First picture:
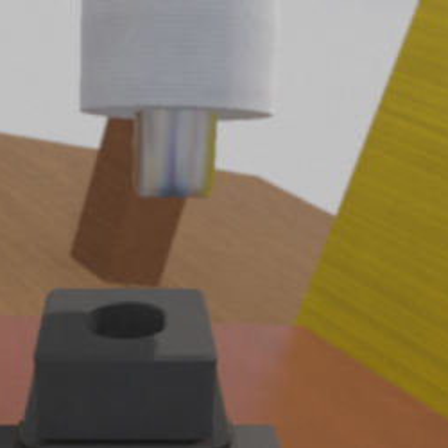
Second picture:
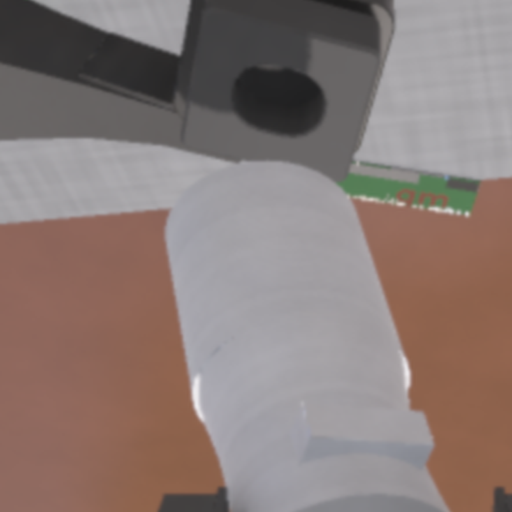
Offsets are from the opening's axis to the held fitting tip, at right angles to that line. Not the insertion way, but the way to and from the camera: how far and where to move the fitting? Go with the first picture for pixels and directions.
1 mm farther from the camera

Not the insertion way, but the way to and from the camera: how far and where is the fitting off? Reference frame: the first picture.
1 mm too close to the camera

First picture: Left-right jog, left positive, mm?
4 mm

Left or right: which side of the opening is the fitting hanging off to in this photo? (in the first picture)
right

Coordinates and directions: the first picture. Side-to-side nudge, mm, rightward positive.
-4 mm

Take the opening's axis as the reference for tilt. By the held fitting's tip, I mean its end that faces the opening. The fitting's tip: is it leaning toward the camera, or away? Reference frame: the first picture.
toward

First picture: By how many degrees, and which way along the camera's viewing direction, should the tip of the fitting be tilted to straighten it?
12° away from the camera
